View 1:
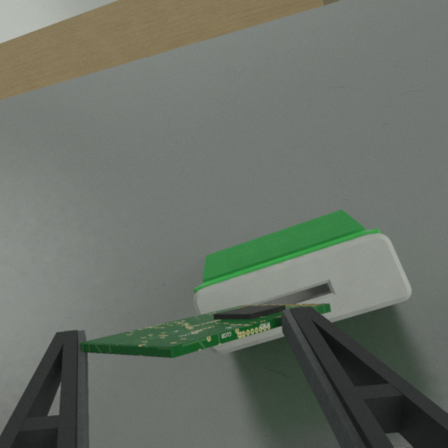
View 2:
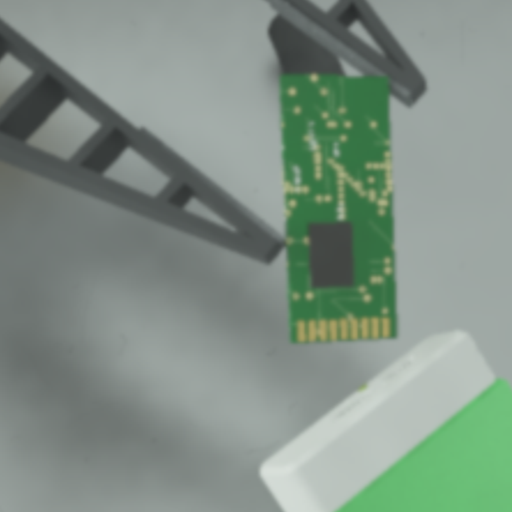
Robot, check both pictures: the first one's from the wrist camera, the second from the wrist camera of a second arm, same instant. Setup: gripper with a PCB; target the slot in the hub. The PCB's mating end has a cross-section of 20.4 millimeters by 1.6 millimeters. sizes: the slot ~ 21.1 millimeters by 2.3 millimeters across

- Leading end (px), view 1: [284, 308]
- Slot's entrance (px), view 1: [283, 302]
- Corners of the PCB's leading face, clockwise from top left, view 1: [242, 305], [330, 303], [331, 311], [243, 312]
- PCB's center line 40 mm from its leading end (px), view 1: [158, 340]
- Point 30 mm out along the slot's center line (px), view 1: [285, 318]
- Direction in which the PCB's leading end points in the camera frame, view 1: [0.75, 0.02, 0.66]
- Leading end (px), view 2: [344, 341]
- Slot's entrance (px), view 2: [374, 387]
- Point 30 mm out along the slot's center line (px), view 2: [288, 251]
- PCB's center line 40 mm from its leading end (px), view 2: [335, 123]
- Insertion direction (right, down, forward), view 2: [0.52, 0.83, 0.21]
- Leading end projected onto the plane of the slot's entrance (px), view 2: [373, 387]
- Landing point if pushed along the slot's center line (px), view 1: [283, 303]
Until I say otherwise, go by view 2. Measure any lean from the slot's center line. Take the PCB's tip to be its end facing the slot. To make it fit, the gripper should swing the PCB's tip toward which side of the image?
Right
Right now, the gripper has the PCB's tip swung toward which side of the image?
Left
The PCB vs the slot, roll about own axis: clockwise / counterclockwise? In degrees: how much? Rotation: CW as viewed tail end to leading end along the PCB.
Clockwise, 13 degrees
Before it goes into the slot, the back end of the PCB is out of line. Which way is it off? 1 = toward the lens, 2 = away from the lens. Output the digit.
2
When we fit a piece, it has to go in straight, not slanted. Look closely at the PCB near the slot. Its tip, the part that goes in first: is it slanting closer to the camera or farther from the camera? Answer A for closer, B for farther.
A
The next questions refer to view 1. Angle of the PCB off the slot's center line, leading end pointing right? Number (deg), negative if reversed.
31
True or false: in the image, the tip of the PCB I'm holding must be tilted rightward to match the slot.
False
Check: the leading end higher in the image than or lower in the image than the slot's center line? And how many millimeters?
Lower, 0.2 mm
